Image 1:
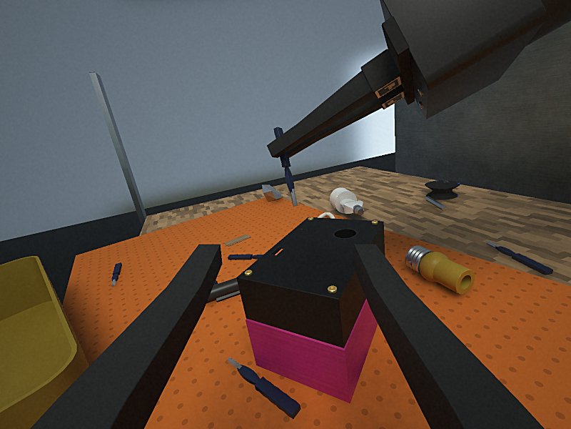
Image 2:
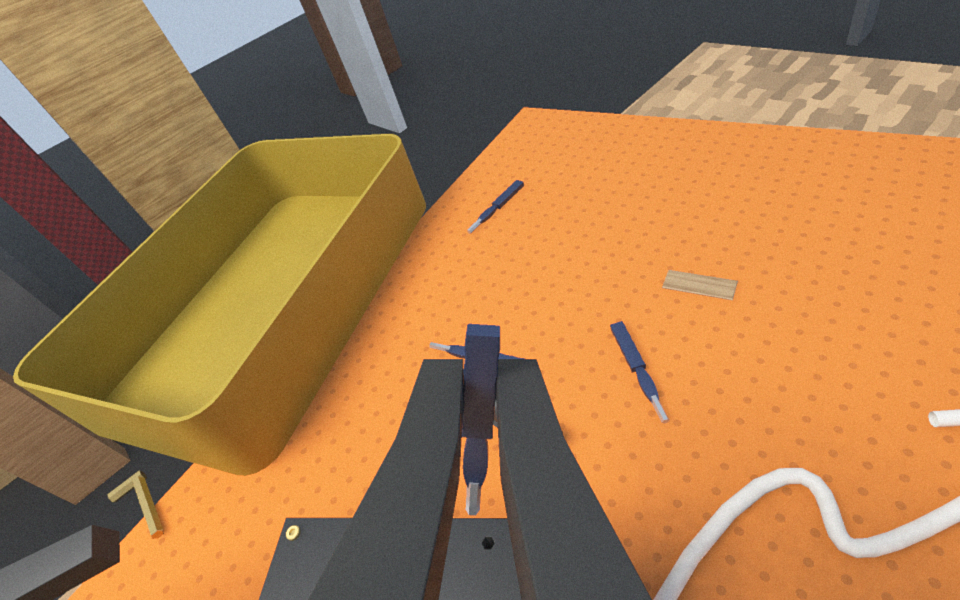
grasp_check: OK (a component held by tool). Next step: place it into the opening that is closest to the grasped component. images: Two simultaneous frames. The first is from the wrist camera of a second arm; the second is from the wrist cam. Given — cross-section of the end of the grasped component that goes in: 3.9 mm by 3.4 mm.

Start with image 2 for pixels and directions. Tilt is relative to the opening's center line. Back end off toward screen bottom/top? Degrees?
Toward screen top, 13°

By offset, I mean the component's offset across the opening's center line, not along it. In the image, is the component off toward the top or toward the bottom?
Top

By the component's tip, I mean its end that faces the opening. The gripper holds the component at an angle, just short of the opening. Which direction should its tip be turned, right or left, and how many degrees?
Right, 16 degrees

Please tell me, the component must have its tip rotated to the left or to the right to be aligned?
To the right.
